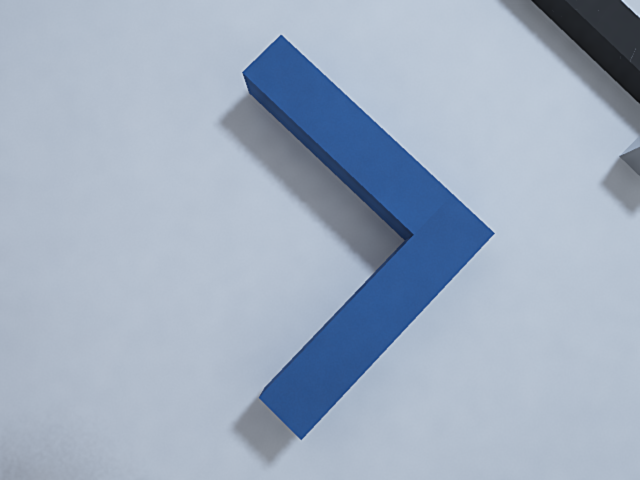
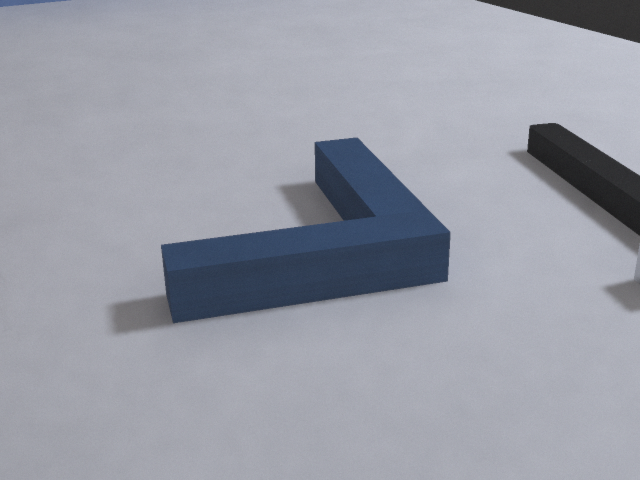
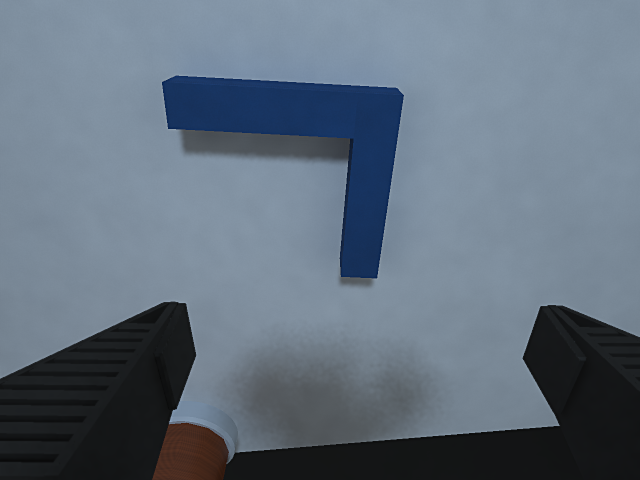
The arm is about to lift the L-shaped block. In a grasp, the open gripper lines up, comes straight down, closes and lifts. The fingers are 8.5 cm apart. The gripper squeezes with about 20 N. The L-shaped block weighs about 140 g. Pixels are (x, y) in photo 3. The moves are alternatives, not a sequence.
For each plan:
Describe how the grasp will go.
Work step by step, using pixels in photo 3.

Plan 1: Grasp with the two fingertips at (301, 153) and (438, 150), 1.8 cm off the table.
Way in: clear.
The fingers overlap it by 0.7 cm from their tips.
Width at the pads: 2.6 cm
Once gripped, the pads press on it head-on.
Weight: about 140 g
Center of mass: (321, 152), 3.2 cm horizontally from the middle of where it's gripped
The pads can hold that.
Answer: It's held firmly, and lifts cleanly.

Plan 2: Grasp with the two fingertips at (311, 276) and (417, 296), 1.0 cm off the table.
Way in: clear.
Between the pads: nothing. They close 0.6 cm to the side of it.
Answer: The fingers miss it, and close on air.

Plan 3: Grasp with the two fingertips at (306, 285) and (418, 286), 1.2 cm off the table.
Way in: clear.
Between the pads: nothing. They close 0.7 cm to the side of it.
Answer: The fingers miss it, and close on air.

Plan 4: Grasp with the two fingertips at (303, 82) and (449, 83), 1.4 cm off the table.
Way in: a finger hits the L-shaped block at (301, 89).
Answer: A finger hits the L-shaped block on the way in.

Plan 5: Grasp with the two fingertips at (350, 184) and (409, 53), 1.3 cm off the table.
Way in: a finger hits the L-shaped block at (362, 197).
Answer: A finger hits the L-shaped block on the way in.
